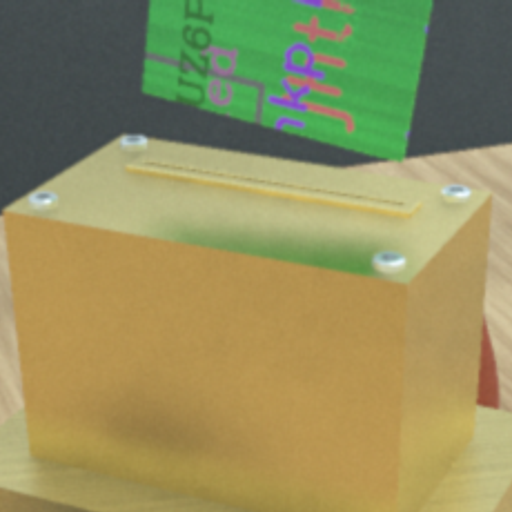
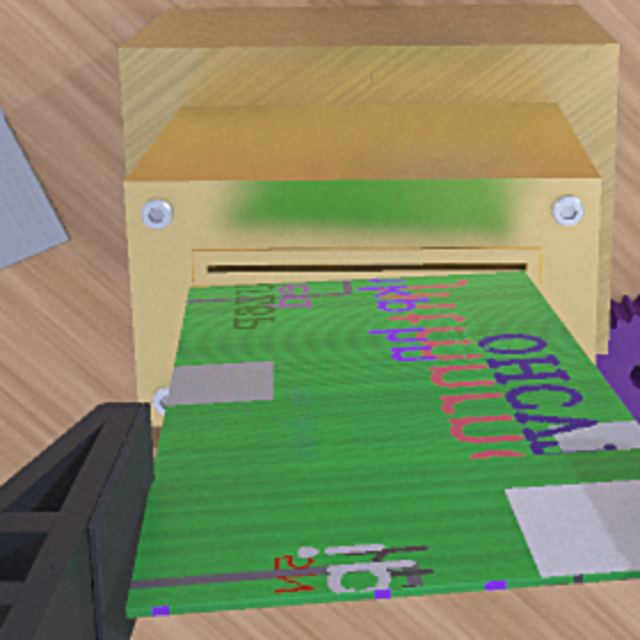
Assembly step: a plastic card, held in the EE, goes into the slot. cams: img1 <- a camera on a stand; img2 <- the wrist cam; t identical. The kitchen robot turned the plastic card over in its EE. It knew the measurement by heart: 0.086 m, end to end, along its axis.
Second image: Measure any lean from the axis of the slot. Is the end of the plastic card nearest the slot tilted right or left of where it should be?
left
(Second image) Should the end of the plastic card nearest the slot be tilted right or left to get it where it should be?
right
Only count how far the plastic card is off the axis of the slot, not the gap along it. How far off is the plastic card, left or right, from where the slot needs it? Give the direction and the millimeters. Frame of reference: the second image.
1.0 mm left
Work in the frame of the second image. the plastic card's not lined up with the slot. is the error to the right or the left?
to the left
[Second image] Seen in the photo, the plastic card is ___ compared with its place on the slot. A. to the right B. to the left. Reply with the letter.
B
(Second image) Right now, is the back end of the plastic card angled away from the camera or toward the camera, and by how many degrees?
Toward the camera, 4.9 degrees
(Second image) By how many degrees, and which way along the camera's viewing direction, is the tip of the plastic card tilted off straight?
4.9° away from the camera
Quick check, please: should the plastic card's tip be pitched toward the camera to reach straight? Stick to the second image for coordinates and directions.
Yes
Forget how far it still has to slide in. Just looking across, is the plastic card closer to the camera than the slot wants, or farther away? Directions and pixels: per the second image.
closer
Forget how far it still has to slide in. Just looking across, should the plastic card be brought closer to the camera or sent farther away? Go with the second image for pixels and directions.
farther away
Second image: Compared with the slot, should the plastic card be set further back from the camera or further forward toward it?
Further back
